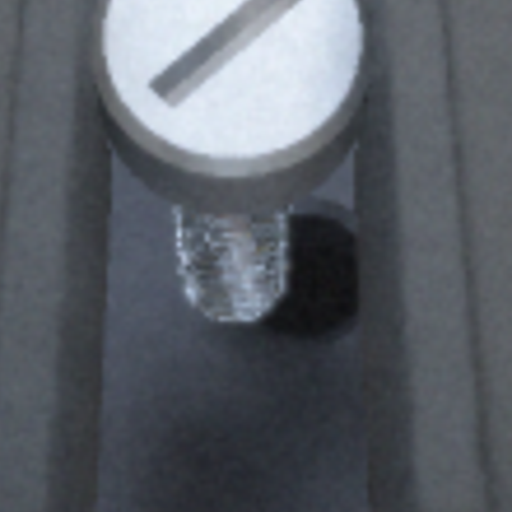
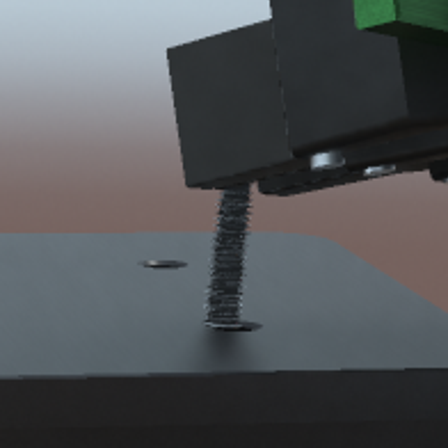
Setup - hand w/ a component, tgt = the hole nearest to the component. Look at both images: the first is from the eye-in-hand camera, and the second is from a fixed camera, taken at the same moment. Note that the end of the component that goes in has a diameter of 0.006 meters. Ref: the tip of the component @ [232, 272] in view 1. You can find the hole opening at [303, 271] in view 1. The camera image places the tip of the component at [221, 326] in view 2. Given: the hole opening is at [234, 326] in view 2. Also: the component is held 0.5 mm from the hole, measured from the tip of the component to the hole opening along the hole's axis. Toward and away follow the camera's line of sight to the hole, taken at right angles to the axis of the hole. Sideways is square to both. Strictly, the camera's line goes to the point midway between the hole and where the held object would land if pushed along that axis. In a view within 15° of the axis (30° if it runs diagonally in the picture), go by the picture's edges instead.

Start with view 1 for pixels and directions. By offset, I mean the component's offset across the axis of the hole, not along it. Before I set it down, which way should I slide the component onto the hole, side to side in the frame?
Right
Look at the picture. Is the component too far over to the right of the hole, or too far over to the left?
left
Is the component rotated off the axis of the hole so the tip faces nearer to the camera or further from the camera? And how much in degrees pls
further, 4°
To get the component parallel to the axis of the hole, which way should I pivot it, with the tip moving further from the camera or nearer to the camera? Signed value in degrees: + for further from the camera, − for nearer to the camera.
-4
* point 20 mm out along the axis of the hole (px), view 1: [255, 152]
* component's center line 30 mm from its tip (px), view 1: [232, 83]
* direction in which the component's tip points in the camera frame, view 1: [0.00, 0.40, 0.92]
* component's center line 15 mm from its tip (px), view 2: [232, 224]
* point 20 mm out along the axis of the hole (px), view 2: [237, 191]
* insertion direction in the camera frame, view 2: [-0.02, 0.96, 0.28]
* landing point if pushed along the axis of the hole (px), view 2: [221, 329]
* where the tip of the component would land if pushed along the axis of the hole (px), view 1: [234, 275]
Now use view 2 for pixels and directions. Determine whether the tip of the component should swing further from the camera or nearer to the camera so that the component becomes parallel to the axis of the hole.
further
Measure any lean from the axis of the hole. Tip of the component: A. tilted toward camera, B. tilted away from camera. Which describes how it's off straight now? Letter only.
A
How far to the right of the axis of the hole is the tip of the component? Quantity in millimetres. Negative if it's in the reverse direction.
-1.9
